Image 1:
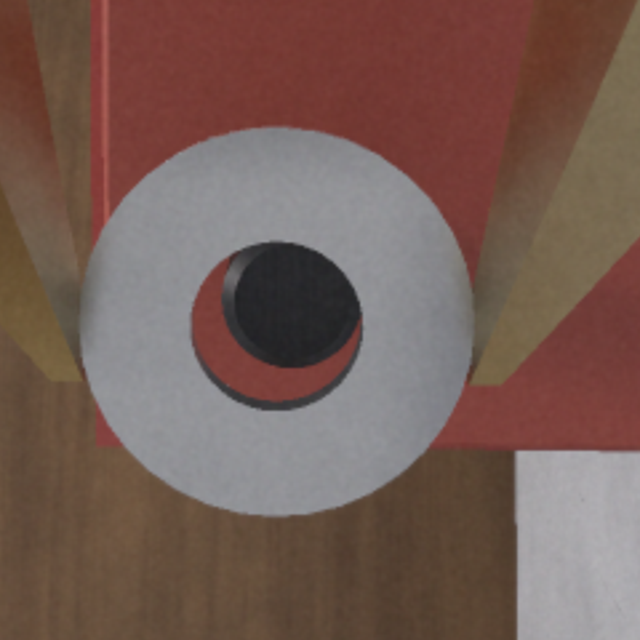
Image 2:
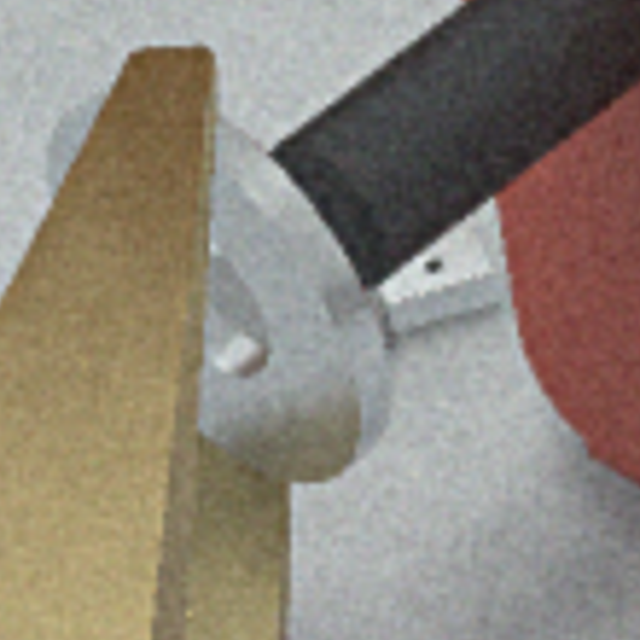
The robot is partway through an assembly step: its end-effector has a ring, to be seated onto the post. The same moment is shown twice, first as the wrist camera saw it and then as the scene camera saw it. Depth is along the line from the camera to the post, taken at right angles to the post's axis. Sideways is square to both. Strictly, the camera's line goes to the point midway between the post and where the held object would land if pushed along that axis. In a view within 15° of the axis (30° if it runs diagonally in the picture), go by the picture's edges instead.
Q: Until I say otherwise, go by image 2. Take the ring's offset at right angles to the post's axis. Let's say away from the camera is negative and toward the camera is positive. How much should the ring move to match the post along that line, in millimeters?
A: -1.1 mm

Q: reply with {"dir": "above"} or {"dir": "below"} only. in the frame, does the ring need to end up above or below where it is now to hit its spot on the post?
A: {"dir": "below"}

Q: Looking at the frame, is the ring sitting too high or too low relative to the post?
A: Too high
